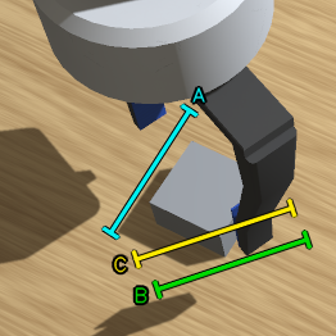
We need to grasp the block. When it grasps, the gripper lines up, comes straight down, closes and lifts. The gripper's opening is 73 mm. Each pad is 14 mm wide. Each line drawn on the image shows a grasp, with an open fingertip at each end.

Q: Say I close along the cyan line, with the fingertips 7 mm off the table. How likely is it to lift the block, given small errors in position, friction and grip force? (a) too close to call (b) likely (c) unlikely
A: c
